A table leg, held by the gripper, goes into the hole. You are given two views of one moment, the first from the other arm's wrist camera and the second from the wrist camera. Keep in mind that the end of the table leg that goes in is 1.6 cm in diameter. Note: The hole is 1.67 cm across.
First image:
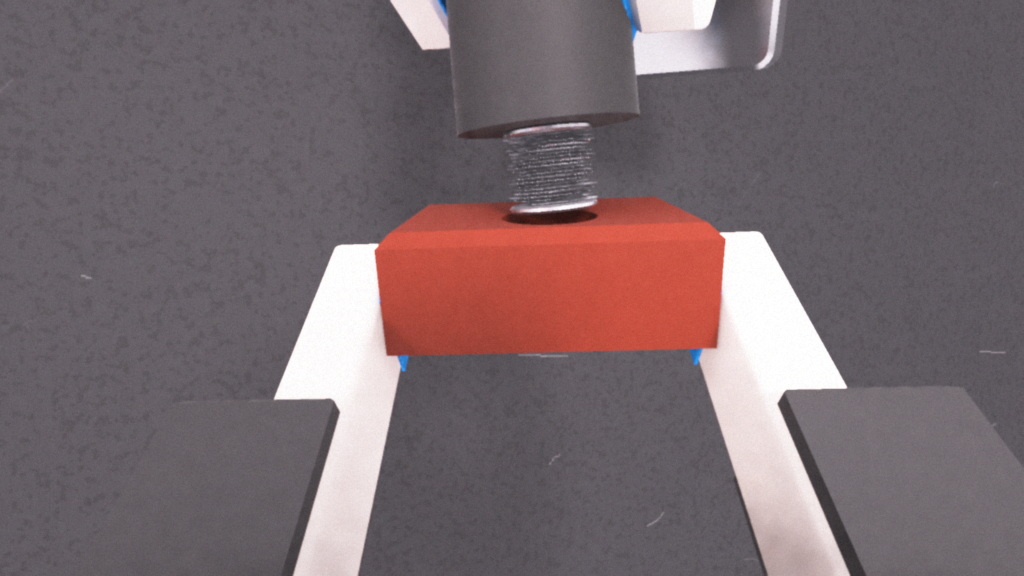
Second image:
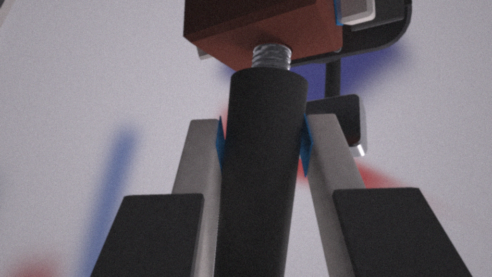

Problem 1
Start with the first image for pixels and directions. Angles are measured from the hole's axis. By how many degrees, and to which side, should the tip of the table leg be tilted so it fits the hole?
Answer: 4° to the left

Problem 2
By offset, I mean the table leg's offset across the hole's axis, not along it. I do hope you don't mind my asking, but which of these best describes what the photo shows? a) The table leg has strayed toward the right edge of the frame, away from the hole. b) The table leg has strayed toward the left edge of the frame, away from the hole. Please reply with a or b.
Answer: a

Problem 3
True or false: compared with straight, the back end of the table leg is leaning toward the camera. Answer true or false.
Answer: false

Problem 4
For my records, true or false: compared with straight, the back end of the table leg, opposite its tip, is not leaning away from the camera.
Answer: False

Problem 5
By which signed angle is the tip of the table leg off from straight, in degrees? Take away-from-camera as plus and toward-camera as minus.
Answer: -4°

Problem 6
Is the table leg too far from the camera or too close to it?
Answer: Too far from the camera, by 2.6 mm.

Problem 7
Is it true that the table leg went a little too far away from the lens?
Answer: Yes
